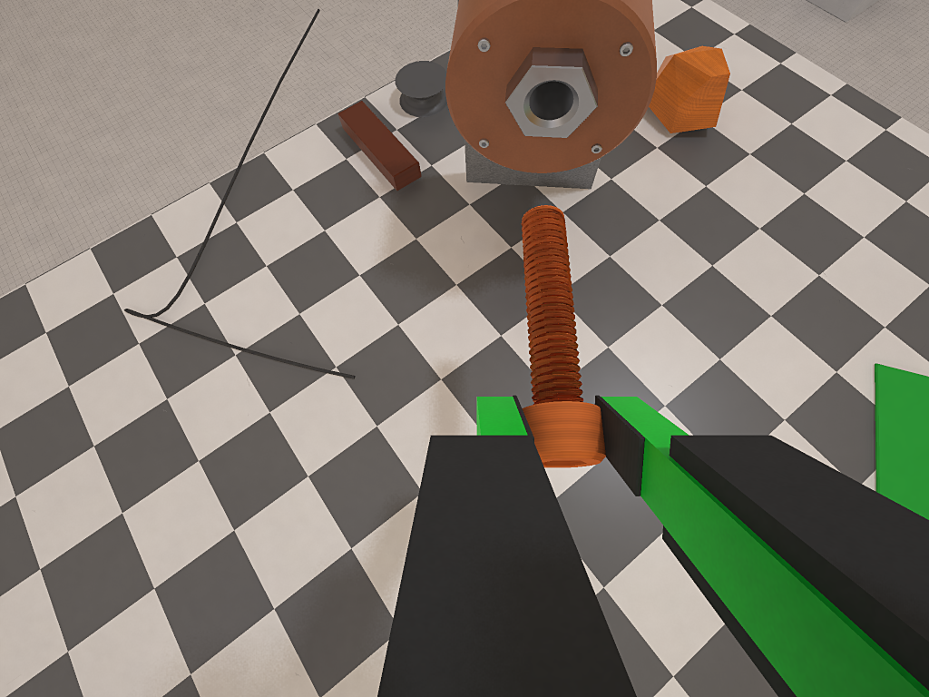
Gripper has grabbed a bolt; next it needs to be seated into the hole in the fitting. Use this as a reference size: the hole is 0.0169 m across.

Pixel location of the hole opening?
(550, 105)

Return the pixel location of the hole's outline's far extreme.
(550, 123)

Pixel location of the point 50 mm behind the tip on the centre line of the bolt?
(552, 344)

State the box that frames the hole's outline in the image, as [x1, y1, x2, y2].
[528, 85, 573, 123]

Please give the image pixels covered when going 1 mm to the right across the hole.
2.7

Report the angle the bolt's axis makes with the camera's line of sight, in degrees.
52°

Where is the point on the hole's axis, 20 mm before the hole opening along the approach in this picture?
(549, 144)

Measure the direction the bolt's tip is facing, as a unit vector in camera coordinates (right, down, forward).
[0.00, -0.93, 0.38]

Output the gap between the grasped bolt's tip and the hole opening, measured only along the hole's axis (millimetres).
45.3 mm

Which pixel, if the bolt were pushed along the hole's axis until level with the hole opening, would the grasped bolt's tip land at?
(547, 127)

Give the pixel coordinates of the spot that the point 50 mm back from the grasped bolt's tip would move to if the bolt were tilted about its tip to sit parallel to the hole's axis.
(536, 343)

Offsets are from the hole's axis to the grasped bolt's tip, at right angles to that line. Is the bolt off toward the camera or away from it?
away

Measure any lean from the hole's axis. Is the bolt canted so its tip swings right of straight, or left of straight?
Left

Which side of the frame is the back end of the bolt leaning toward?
Right
